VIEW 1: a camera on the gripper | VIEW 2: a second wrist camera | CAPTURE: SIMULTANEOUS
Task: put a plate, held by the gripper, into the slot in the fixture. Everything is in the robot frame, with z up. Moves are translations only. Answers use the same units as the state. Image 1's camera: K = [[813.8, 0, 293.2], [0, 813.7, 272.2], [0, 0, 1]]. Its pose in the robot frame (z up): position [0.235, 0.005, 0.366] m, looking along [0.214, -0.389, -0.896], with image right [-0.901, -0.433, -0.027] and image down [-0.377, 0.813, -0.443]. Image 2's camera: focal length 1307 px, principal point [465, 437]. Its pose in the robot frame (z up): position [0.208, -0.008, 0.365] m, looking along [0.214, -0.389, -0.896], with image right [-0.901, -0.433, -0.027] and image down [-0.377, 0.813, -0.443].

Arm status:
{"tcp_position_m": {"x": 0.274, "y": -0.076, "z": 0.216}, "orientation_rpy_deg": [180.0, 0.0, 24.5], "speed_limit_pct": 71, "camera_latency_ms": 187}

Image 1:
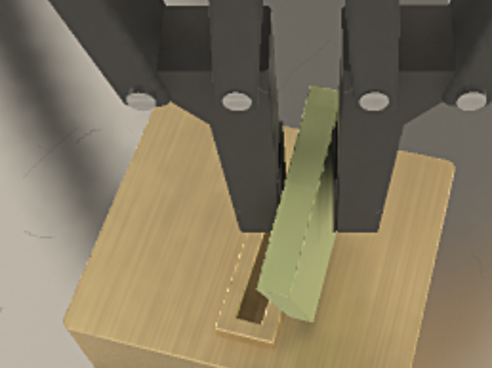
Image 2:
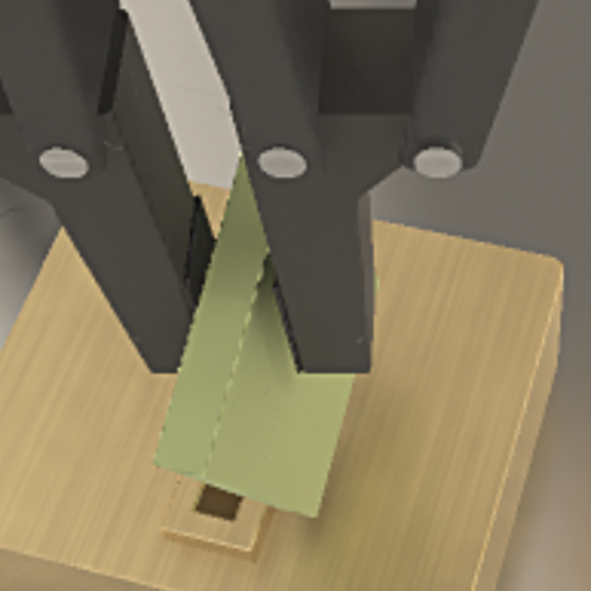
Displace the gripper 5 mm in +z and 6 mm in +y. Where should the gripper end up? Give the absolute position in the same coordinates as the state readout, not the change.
{"x": 0.274, "y": -0.070, "z": 0.221}
